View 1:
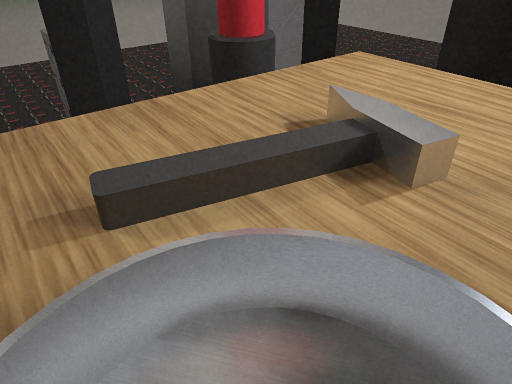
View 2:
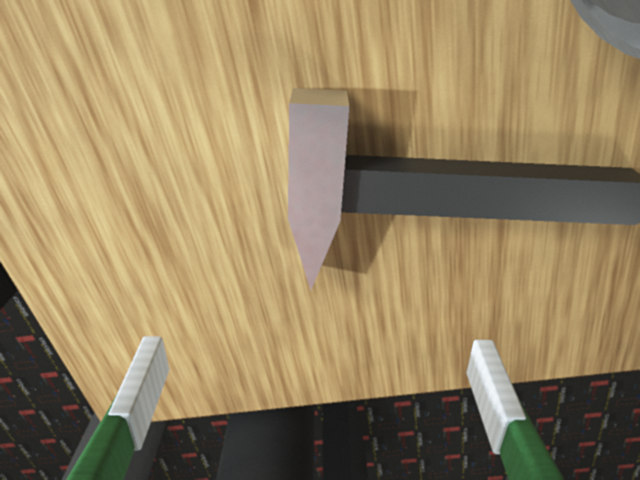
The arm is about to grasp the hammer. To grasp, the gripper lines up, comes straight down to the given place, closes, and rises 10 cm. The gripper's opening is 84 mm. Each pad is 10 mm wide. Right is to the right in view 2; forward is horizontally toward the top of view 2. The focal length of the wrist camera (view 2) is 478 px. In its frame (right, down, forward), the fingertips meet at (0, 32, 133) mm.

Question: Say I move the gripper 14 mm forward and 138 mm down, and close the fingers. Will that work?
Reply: Yes.

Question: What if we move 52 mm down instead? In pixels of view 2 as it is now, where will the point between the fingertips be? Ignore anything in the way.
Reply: (319, 251)

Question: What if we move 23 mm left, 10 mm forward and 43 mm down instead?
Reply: (251, 241)

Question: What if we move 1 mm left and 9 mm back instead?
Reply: (316, 377)

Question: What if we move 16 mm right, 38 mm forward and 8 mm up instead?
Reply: (388, 257)
